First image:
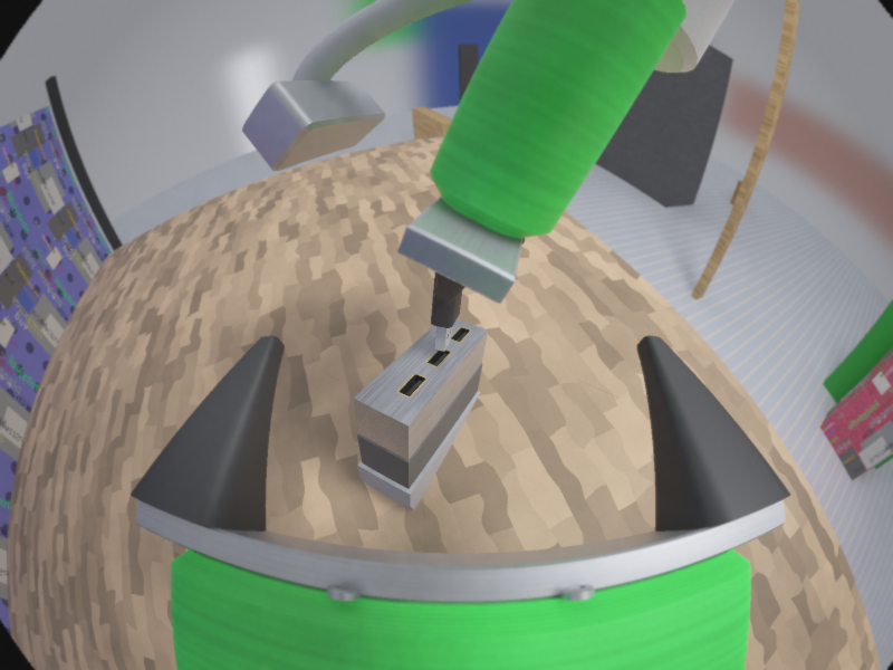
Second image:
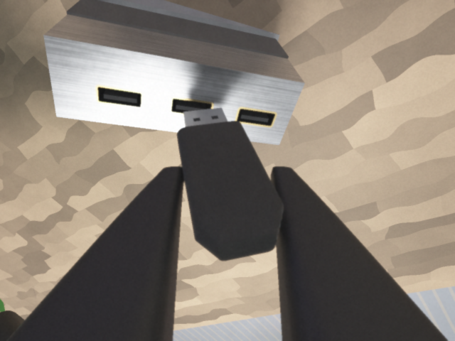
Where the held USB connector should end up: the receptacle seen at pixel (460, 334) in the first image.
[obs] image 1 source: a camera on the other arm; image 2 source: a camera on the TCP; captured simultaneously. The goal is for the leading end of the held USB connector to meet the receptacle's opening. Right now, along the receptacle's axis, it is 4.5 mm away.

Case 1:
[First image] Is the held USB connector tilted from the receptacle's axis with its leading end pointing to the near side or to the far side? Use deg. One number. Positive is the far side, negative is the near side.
-7
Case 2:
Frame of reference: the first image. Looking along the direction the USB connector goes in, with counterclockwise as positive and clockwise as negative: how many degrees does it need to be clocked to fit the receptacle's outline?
-13°
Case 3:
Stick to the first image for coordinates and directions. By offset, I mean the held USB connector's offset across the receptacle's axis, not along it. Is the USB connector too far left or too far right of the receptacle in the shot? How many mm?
Left, 7 mm
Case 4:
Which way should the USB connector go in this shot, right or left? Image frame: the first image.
It should go right.
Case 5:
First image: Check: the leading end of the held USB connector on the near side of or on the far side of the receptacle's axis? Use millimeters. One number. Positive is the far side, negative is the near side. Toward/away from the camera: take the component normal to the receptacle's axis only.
-17
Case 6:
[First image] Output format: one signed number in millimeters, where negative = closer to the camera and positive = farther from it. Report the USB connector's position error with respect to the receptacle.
-17
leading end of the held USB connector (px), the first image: (443, 344)
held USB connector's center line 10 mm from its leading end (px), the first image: (445, 323)
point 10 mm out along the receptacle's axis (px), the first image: (462, 316)
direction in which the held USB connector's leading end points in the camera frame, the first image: [-0.11, 0.88, 0.45]
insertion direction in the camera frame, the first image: [-0.11, 0.82, 0.56]
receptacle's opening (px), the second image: (255, 117)
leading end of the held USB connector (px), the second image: (203, 115)
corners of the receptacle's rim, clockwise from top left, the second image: (239, 108), (275, 113), (271, 126), (236, 121)
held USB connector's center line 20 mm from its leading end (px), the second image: (215, 153)
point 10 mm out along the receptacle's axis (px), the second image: (261, 134)
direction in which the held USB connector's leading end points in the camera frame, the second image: [-0.23, -0.62, 0.75]
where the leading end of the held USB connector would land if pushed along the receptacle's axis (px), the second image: (202, 108)
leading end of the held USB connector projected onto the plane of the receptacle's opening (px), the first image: (442, 352)
